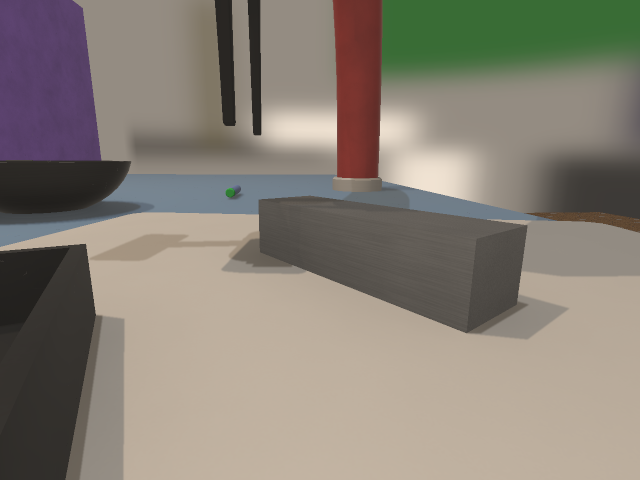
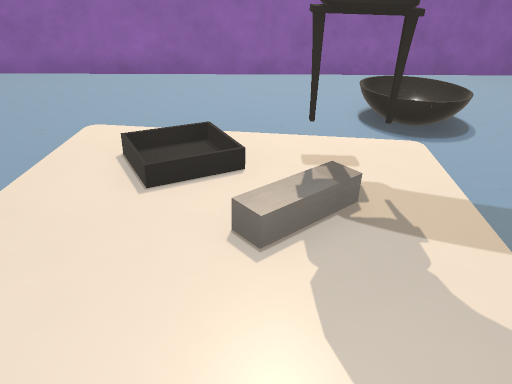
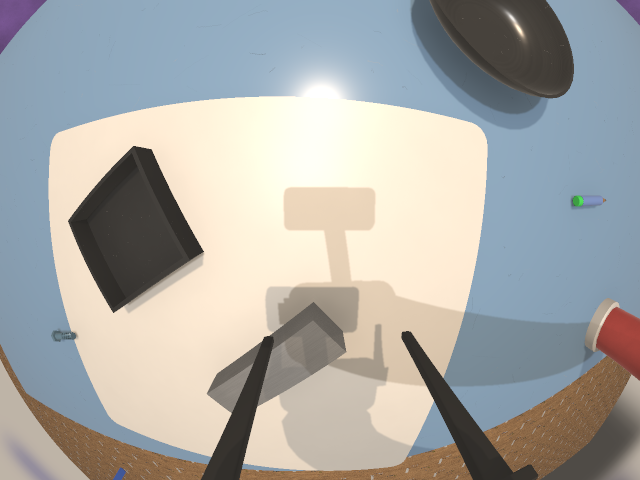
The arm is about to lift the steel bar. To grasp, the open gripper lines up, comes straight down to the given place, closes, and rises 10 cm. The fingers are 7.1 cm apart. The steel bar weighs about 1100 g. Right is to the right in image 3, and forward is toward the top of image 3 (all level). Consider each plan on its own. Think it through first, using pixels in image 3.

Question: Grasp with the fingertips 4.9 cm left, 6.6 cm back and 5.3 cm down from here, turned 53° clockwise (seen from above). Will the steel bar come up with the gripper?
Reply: Open fingertips: (243, 340) and (300, 391)
Their height above the table: 1.6 cm
Way in: clear.
The fingers overlap it by 1.5 cm from their tips.
Width at the pads: 3.6 cm
Once gripped, the pads press on it head-on.
Weight: about 1100 g
Center of mass: (271, 367), 0.1 cm horizontally from the middle of where it's gripped
The pads can hold that.
Answer: Yes.

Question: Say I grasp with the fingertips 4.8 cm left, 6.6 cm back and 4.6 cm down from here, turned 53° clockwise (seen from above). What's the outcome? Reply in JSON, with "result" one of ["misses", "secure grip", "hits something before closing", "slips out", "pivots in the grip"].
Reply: Open fingertips: (242, 345) and (300, 397)
Their height above the table: 2.3 cm
Way in: clear.
The fingers overlap it by 0.8 cm from their tips.
Width at the pads: 3.6 cm
Once gripped, the pads press on it head-on.
Weight: about 1100 g
Center of mass: (271, 367), 0.1 cm horizontally from the middle of where it's gripped
The pads can hold that.
Answer: {"result": "secure grip"}
